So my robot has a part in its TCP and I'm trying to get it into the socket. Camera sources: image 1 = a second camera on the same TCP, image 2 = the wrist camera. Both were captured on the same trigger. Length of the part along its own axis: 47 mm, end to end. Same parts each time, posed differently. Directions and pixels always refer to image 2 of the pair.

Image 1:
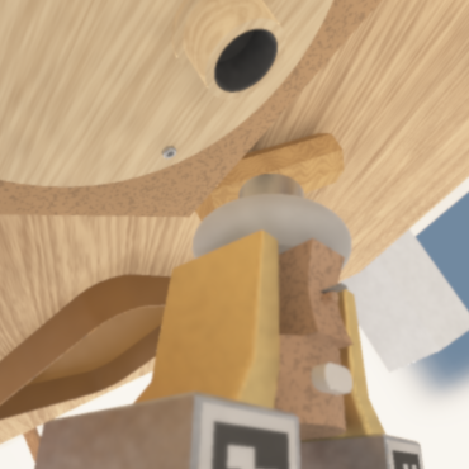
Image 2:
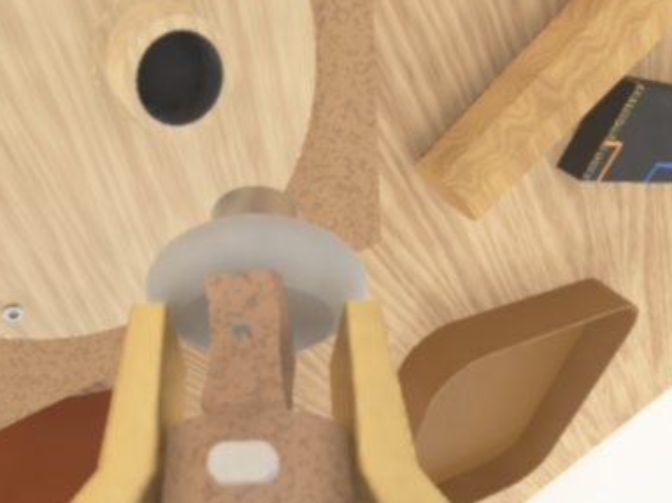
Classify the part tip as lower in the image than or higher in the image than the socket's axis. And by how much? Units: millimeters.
11 mm lower
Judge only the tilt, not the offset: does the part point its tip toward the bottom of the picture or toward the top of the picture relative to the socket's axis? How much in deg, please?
19° up
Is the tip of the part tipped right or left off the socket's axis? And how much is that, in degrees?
24° right
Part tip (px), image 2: (255, 214)
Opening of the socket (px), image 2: (180, 80)

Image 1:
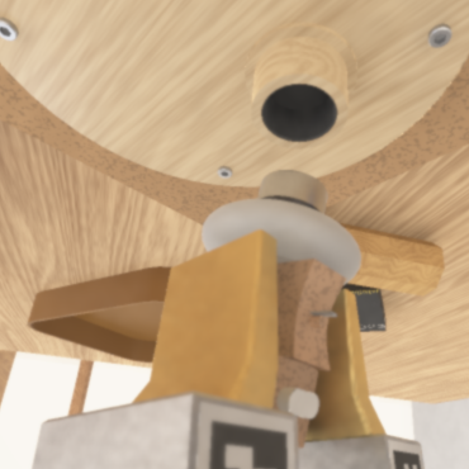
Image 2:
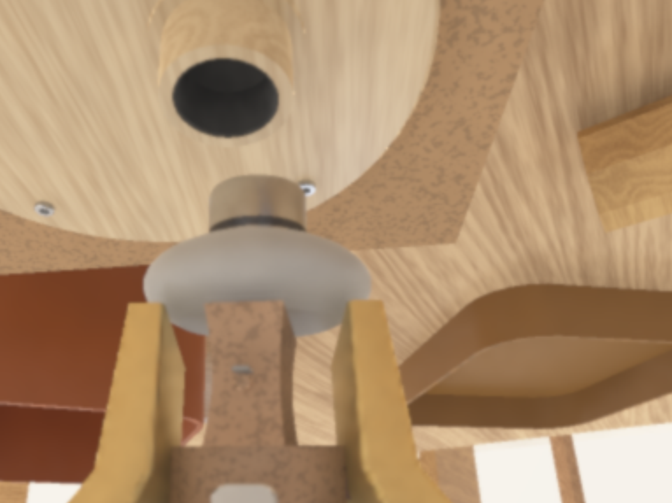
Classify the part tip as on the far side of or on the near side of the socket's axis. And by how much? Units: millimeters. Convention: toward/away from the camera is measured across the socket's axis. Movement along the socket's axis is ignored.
3 mm to the far side
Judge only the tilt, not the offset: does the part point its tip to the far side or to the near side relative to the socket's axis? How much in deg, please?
12° to the near side
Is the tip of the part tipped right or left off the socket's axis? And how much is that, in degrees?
0°
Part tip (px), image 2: (257, 195)
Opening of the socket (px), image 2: (225, 101)

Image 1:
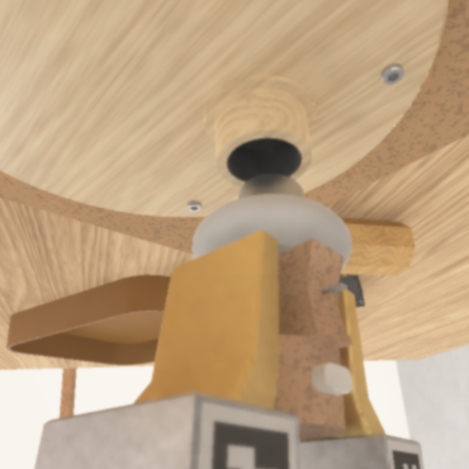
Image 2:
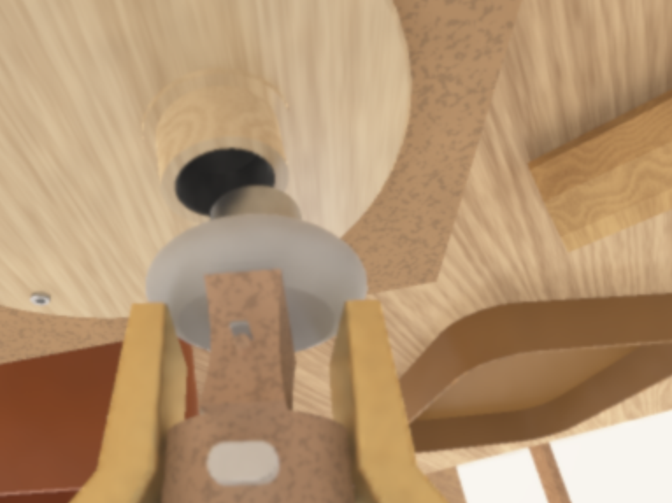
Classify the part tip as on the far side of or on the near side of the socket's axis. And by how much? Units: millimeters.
2 mm to the far side
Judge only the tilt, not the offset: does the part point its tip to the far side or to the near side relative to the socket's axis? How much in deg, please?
1° to the far side
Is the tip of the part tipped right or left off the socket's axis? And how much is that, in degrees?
8° right
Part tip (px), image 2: (255, 214)
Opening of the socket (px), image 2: (225, 185)
